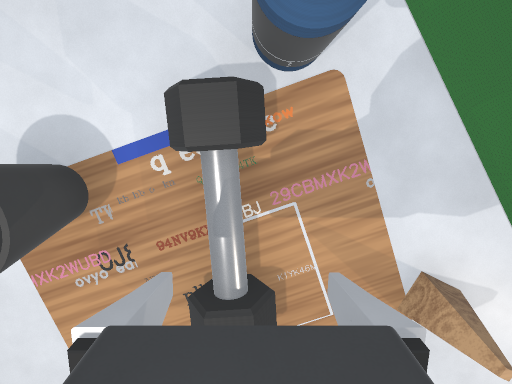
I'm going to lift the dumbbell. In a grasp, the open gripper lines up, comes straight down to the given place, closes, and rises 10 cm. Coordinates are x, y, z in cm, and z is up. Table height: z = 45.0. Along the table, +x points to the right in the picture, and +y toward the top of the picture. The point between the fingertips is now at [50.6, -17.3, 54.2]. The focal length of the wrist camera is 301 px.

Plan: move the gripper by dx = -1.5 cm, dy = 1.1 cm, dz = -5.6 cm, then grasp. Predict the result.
It slips out of the fingers as they lift.
